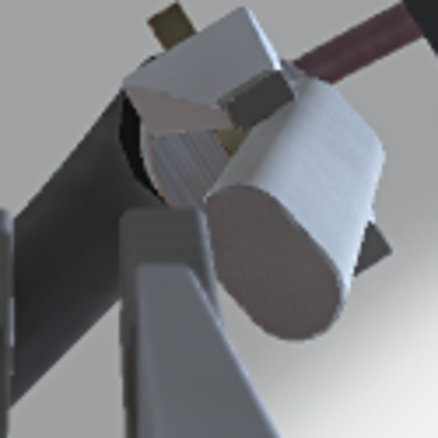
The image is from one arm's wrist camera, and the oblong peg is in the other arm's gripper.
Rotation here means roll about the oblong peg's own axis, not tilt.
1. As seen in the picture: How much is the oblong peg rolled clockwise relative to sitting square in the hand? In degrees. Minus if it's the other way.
-11
